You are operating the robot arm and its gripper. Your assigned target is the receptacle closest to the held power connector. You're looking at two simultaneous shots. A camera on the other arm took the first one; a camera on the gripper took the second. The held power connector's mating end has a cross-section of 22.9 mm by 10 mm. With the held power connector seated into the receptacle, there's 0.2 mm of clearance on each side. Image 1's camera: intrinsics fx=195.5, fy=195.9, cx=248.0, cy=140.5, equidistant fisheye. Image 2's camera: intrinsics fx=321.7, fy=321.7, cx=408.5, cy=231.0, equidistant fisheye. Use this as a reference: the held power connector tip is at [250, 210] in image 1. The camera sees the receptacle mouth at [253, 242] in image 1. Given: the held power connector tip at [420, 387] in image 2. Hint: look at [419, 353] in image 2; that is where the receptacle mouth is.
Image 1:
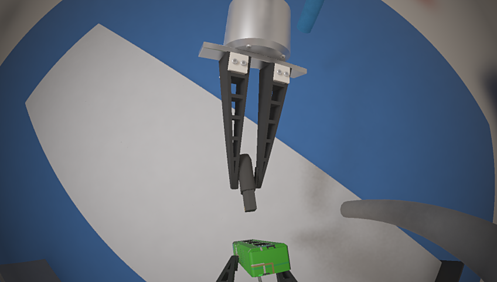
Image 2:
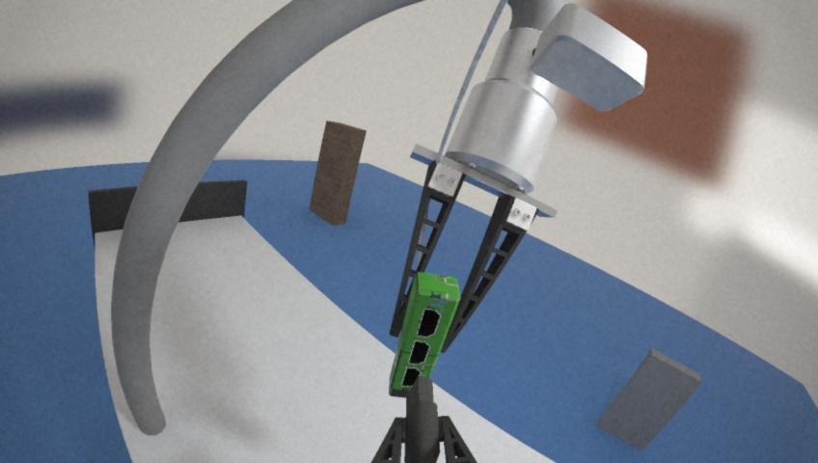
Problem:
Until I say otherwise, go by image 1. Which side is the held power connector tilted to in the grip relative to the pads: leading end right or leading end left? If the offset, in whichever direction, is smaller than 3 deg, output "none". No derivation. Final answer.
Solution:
none
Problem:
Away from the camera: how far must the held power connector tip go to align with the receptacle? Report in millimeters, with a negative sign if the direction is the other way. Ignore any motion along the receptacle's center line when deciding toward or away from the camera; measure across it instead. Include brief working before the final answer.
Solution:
Image 1: leading end at [250, 210], receptacle at [253, 242]
Image 2: leading end at [420, 387], receptacle at [419, 353]
Let g be the gap along the axis, d the offset away from image 1's camera, and s the offset to the right in image 1
s ≈ 1.0 mm
In image 1 it looks 29.4 mm out along the axis: 1.0 g + 0.08 d = 29.4
In image 2 it looks 21.1 mm out along the axis: 0.76 g + 0.59 d - 0.27 s = 21.1
Solving: g = 29.5 mm, d = -1.8 mm
So: +1.8
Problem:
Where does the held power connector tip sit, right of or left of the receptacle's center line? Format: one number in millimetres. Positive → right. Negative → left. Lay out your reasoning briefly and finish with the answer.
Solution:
Leading end at [250, 210], receptacle at [253, 242]
Gap along the axis ≈ 29.6 mm
Pushed straight in, it lands at [254, 242]
Its miss has a component of 1.1 px right
Scale that way ≈ 1.12 px/mm
Offset = 1.1 / 1.12 = 1.0 mm
So: +1.0
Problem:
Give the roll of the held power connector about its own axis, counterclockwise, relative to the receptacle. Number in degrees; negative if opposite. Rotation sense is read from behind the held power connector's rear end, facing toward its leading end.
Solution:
-7
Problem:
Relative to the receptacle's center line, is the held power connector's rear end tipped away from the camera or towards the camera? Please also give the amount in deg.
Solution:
0 deg
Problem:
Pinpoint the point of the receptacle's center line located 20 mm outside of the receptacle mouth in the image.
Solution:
[250, 221]
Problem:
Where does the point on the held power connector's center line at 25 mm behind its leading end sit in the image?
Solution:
[247, 184]
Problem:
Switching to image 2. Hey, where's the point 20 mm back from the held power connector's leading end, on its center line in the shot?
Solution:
[420, 415]
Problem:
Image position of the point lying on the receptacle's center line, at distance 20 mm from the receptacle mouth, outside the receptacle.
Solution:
[420, 376]
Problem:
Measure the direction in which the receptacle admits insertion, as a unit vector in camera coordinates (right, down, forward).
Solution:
[0.00, -0.46, 0.89]
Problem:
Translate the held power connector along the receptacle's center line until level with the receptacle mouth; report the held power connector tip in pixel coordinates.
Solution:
[419, 351]
